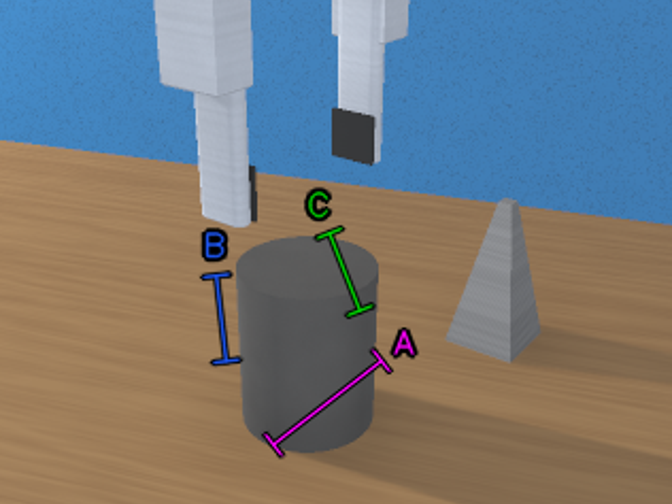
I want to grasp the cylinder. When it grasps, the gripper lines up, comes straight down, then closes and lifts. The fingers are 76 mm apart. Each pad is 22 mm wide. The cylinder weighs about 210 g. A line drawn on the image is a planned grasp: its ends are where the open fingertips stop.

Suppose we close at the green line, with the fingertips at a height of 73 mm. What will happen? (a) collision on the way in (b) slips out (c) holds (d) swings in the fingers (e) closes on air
c
